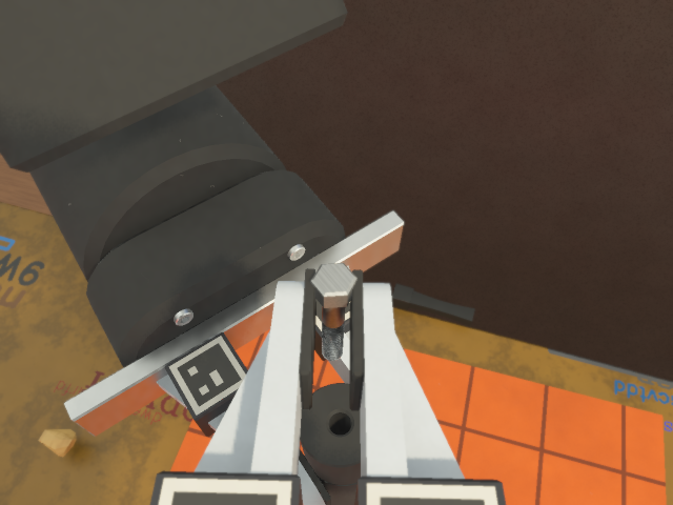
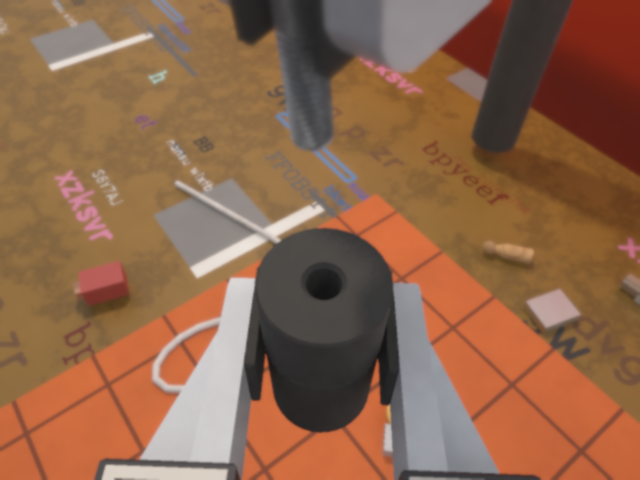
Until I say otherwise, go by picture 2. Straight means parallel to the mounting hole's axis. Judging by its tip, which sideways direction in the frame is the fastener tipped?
Right

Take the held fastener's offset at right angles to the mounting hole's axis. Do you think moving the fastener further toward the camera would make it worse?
Yes

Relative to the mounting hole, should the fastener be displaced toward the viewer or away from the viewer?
Away from the viewer

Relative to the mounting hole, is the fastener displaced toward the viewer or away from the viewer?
Toward the viewer

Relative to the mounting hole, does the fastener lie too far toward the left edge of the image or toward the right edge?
It lies too far toward the left edge.

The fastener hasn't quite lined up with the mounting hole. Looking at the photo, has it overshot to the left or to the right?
It has overshot to the left.

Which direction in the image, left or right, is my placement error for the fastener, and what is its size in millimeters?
Left, 1 mm
